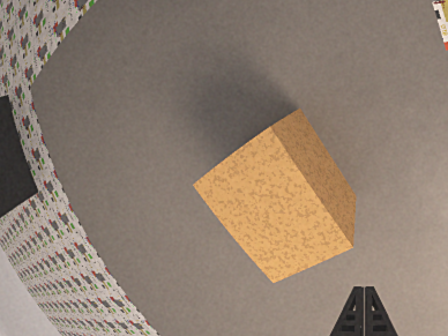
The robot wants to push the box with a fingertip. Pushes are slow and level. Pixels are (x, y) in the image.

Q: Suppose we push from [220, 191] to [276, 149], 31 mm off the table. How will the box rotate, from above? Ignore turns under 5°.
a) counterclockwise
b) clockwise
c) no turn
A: b

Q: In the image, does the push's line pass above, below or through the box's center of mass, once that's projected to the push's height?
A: Above it

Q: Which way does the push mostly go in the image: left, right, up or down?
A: right
